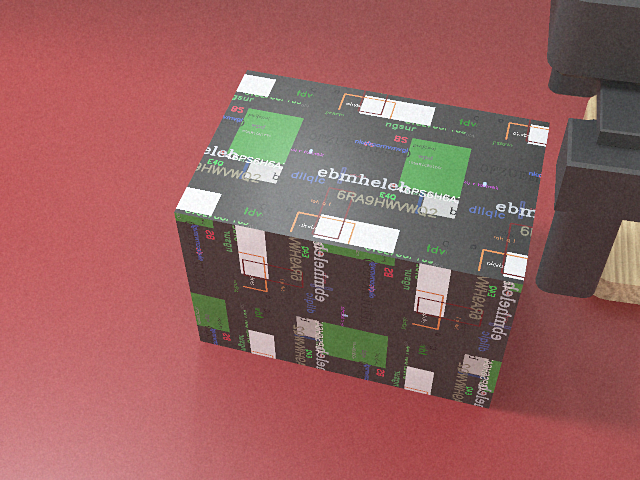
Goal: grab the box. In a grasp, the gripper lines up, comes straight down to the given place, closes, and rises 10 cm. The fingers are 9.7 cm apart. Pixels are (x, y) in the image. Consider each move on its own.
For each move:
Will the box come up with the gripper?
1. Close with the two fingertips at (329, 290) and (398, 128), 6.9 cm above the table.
No
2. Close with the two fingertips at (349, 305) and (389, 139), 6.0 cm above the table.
Yes
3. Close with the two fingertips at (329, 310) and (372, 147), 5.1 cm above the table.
Yes
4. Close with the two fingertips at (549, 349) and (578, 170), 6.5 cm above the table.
No
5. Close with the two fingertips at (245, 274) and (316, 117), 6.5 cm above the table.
Yes
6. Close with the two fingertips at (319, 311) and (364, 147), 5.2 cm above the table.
Yes
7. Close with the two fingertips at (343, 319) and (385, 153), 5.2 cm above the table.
Yes
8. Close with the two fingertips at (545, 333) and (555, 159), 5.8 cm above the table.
No
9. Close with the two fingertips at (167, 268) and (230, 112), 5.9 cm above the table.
No
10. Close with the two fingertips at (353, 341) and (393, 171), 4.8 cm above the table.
No
